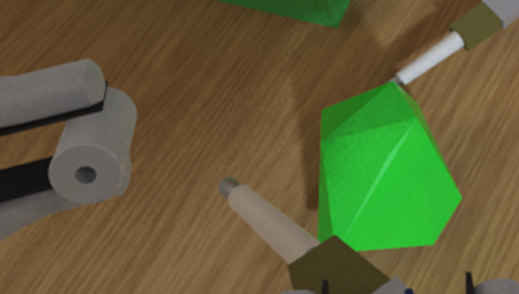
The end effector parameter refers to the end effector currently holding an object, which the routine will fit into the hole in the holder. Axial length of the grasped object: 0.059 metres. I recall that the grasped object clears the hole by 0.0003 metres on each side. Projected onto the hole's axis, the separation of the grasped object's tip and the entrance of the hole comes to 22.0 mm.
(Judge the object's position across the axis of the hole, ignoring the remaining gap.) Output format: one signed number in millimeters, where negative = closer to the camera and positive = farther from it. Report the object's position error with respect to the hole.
-15.8
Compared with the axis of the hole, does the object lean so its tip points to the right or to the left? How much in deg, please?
left, 29.1°
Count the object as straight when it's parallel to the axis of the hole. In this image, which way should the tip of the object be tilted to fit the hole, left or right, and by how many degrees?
Right, 29.1 degrees
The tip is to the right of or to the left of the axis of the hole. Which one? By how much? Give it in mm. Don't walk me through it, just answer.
right, 26.8 mm
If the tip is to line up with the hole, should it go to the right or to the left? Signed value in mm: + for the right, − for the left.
-26.8
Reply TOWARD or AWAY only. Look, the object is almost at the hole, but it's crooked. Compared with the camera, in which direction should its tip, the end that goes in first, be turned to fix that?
TOWARD
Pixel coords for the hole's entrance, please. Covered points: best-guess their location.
(85, 175)
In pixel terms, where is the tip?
(227, 185)
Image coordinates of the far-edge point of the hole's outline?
(84, 183)
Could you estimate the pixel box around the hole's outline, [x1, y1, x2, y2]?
[75, 166, 96, 183]
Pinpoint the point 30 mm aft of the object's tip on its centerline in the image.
(320, 267)
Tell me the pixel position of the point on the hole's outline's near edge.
(87, 166)
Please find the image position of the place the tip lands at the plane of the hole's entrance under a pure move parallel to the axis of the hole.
(229, 126)
